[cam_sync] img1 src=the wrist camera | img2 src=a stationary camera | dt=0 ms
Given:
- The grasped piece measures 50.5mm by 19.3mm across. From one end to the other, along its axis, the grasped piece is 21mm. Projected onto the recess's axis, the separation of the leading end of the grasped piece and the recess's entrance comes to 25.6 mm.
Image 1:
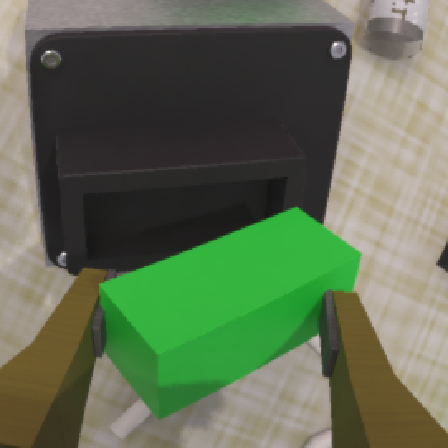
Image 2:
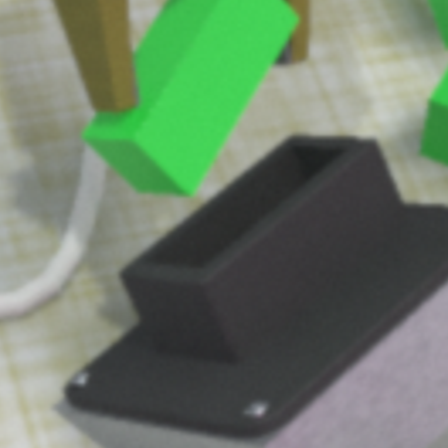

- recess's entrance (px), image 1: (187, 219)
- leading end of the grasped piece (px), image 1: (204, 277)
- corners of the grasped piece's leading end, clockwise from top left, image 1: (98, 284), (296, 206), (286, 270), (104, 351)
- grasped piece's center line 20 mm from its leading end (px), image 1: (264, 332)
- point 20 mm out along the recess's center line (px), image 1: (206, 270)
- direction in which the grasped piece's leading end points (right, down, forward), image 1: [-0.63, -0.37, 0.69]
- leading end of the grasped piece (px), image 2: (219, 105)
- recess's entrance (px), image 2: (248, 204)
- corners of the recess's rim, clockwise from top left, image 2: (144, 262), (291, 145), (349, 148), (201, 268)
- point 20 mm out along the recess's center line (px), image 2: (214, 130)
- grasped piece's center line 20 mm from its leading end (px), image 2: (165, 50)
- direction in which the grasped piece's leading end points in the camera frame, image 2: [0.61, 0.61, 0.50]
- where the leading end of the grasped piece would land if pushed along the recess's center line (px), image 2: (261, 201)
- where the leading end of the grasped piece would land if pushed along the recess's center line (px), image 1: (180, 210)
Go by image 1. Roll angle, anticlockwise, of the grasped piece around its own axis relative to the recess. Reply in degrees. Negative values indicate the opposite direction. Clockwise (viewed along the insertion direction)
0
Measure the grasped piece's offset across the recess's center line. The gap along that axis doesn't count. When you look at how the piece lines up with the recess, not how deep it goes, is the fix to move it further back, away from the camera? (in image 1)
Yes
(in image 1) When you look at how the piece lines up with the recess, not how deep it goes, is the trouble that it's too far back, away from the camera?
No
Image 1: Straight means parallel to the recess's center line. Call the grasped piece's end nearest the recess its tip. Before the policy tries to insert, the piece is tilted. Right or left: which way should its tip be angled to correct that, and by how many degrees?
Right, 21 degrees
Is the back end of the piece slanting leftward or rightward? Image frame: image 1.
It slants rightward.
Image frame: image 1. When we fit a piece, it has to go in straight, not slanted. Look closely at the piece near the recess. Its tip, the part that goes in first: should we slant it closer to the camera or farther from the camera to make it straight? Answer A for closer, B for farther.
B
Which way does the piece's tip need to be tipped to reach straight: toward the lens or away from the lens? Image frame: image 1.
Away from the lens, by 7°.
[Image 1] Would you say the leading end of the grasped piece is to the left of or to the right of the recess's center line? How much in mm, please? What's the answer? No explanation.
left, 0.8 mm
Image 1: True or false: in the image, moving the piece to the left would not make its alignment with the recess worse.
False
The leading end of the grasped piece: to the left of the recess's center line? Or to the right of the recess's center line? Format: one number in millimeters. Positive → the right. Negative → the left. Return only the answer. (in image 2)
3.2
